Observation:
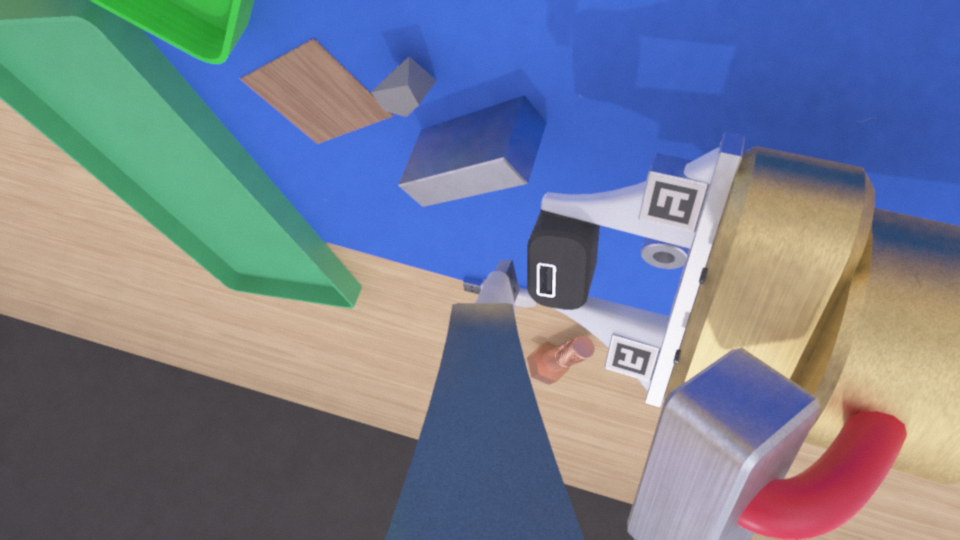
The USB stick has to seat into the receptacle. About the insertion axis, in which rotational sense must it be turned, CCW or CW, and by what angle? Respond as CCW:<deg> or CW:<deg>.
CW:14

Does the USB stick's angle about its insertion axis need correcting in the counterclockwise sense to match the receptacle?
No.

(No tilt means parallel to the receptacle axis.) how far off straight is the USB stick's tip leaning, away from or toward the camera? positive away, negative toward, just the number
+9°

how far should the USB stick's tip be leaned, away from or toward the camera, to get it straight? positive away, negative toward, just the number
-9°

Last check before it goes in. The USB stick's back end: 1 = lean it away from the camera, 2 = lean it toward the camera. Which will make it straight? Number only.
1

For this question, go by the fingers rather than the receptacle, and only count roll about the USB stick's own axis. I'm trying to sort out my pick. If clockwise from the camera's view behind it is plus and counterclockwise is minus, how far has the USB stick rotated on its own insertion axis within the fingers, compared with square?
-14°

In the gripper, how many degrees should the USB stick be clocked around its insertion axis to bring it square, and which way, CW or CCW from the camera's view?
14° CW

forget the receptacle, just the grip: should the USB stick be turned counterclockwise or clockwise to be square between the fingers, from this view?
clockwise

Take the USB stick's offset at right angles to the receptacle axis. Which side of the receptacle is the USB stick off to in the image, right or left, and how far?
Left, 11.8 mm

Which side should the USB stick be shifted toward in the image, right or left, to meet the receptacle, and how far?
Right, 11.8 mm
